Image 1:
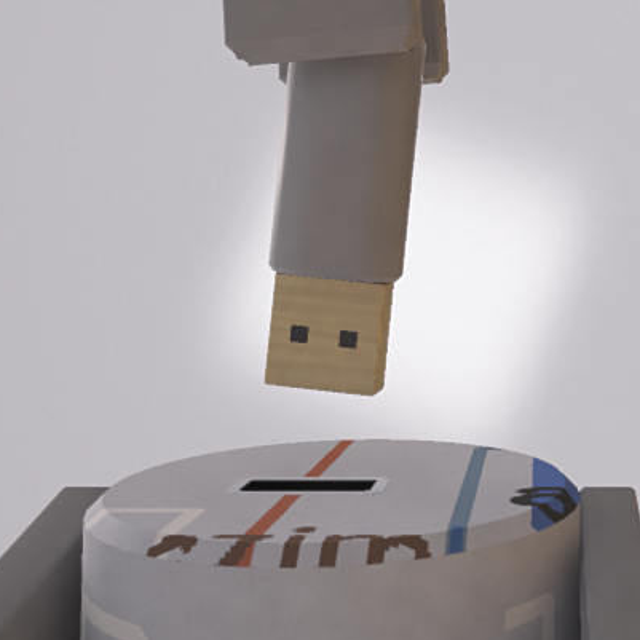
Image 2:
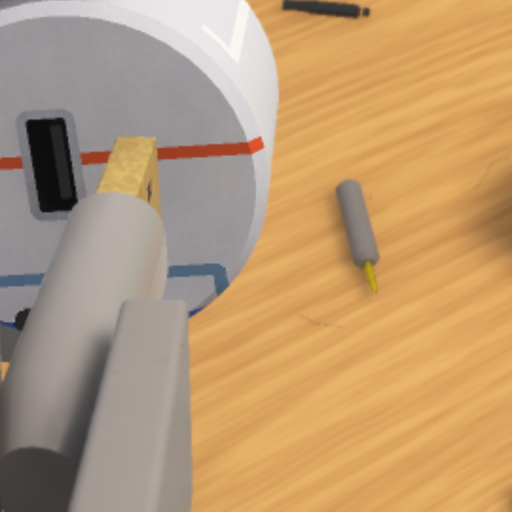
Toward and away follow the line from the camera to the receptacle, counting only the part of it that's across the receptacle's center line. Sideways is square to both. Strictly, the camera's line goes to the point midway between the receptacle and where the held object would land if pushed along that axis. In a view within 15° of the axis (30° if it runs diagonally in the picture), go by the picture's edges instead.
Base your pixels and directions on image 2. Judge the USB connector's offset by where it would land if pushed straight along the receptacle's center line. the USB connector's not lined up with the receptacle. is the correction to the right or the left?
to the left

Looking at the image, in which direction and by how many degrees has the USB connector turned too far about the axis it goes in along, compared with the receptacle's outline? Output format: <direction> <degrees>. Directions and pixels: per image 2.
clockwise 5

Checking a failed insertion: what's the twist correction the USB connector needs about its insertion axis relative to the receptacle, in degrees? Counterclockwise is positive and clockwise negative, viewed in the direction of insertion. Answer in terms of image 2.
5°

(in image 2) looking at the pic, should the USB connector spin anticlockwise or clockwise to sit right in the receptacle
anticlockwise

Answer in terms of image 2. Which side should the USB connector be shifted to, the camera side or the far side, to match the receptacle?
The far side, 6 mm.

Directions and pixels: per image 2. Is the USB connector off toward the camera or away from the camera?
toward the camera

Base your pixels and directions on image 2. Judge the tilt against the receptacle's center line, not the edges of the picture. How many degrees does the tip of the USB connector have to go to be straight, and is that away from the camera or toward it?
6°, away from the camera
